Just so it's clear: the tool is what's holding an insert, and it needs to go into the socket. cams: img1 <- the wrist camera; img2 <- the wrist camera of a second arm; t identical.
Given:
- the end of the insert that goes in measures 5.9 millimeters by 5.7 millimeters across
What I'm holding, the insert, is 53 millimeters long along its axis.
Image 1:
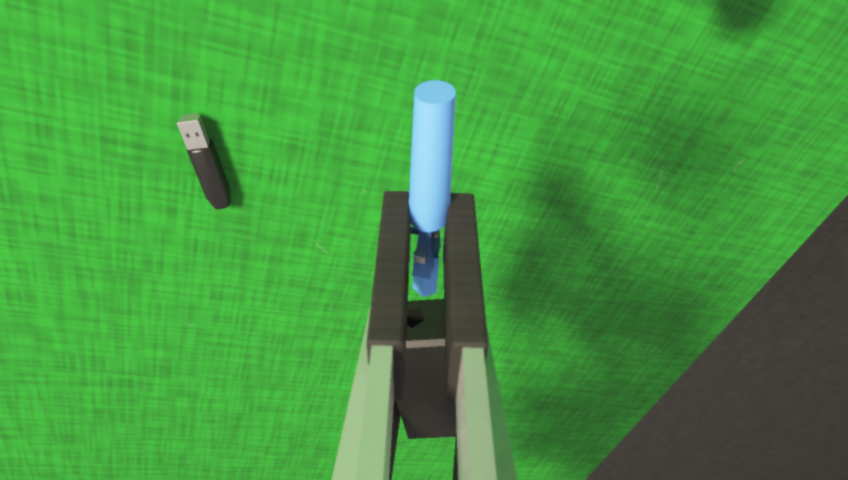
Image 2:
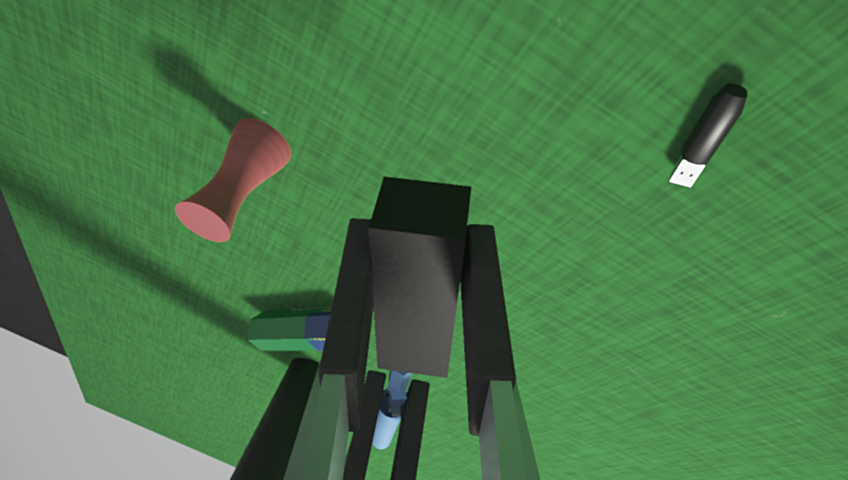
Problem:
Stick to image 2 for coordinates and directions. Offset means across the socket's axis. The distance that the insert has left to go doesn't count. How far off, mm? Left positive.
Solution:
4.6 mm
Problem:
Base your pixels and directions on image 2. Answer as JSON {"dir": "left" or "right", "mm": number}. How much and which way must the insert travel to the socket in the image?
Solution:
{"dir": "right", "mm": 4.6}
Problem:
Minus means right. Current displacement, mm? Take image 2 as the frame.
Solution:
4.6 mm
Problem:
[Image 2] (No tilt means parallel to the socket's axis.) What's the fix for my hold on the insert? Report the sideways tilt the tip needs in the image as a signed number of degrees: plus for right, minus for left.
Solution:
-8°
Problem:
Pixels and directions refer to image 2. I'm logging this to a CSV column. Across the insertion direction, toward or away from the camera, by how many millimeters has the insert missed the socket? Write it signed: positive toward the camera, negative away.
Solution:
-0.8
